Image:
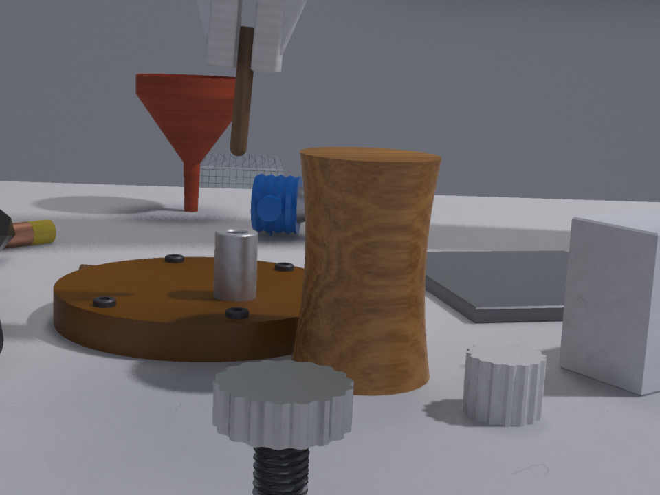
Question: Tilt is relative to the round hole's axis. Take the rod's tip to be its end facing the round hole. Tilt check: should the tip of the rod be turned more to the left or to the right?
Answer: right
